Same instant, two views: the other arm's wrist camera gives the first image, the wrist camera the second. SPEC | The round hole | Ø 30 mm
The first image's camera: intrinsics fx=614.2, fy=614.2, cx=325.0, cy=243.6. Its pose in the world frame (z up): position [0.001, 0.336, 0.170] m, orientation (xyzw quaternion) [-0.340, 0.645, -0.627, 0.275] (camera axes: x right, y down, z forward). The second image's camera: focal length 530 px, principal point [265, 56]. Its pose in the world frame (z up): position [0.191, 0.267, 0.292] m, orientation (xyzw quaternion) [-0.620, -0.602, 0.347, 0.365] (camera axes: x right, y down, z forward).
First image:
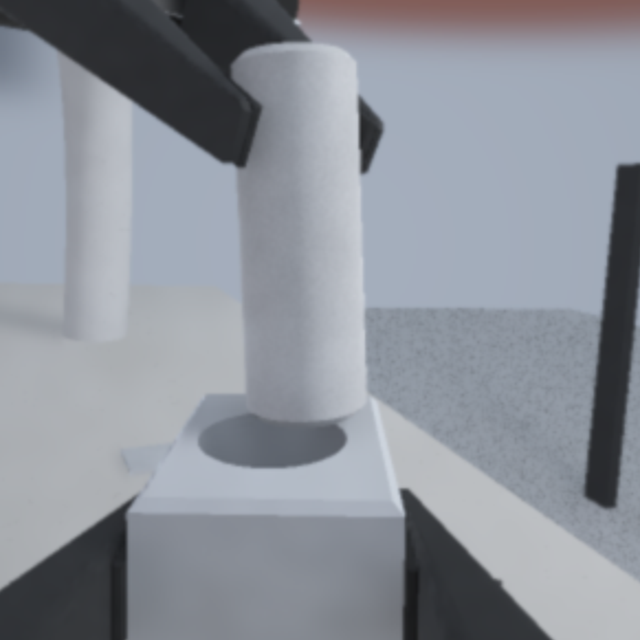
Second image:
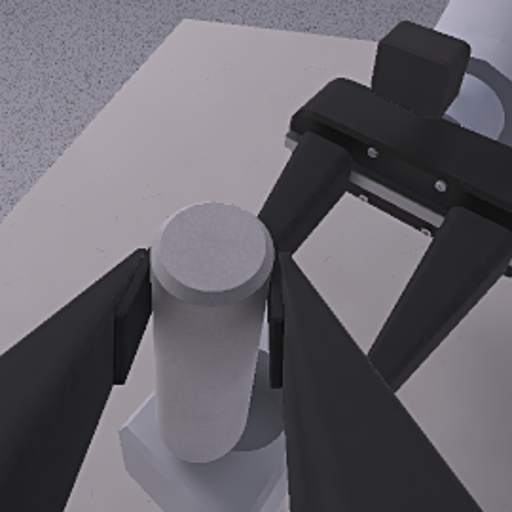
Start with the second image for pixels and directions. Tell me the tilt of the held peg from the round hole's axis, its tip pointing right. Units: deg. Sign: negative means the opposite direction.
-2
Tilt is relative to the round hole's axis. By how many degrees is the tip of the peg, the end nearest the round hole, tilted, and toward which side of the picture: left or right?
2° to the left
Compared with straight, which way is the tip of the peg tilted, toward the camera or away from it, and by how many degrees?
Away from the camera, 2°
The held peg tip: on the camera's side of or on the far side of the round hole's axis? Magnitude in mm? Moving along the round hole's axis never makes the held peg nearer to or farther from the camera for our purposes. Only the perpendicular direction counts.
camera's side, 5 mm
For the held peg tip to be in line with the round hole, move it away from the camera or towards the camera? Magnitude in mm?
away, 5 mm
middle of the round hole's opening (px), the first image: [273, 436]
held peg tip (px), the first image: [306, 409]
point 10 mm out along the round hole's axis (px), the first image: [273, 388]
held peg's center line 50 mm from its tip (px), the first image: [298, 183]
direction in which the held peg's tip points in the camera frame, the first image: [0.03, 1.00, 0.07]
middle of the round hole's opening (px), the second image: [244, 394]
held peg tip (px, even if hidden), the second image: [202, 412]
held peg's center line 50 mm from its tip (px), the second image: [208, 314]
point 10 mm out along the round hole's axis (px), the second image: [245, 377]
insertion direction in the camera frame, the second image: [-0.06, 0.85, 0.52]
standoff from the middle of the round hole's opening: 2 mm
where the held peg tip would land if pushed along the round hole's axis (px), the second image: [202, 414]
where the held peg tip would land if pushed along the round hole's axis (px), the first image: [306, 416]
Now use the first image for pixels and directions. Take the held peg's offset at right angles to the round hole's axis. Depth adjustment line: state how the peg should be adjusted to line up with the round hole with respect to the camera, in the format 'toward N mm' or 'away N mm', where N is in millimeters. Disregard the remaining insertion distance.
toward 12 mm
